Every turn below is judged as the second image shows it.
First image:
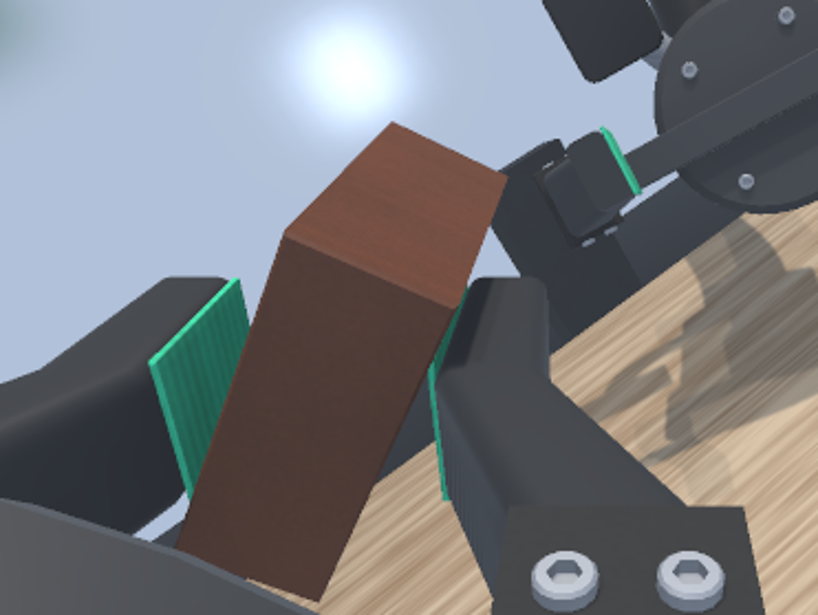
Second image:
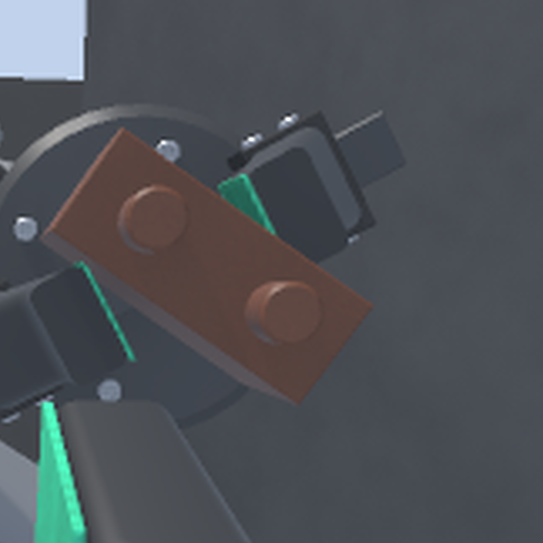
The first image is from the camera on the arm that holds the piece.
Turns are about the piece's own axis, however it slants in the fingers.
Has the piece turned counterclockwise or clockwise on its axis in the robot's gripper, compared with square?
counterclockwise

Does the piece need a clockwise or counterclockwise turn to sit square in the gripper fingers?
clockwise
